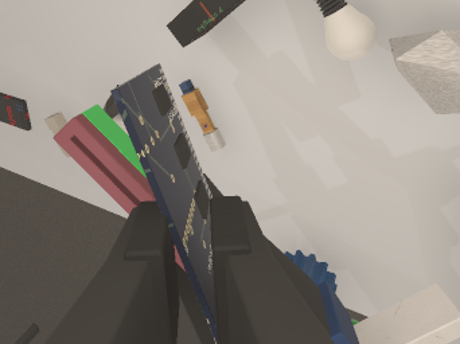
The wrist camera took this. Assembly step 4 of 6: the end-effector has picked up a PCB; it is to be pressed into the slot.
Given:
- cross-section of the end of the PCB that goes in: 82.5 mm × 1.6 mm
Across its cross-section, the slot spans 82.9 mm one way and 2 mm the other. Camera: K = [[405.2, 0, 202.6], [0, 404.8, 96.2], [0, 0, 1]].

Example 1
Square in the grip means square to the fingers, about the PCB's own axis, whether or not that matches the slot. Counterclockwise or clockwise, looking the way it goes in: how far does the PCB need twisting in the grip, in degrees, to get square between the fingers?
clockwise, 17 degrees
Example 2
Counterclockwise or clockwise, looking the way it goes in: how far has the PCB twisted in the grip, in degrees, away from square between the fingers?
counterclockwise, 17 degrees
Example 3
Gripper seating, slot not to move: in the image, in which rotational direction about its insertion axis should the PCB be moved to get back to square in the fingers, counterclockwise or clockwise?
Clockwise
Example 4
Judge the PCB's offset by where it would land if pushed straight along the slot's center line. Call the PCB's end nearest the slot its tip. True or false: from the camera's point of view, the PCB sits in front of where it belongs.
True
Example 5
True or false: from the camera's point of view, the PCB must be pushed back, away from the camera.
True
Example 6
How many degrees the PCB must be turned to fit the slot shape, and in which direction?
23° counterclockwise
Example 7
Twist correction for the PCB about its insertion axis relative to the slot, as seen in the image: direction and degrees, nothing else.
counterclockwise 23°
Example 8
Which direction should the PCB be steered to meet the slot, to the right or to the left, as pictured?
It should be steered to the left.
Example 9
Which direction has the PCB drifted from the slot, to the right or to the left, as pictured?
It has drifted to the right.
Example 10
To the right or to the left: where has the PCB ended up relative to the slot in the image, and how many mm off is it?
To the right, 11.7 mm
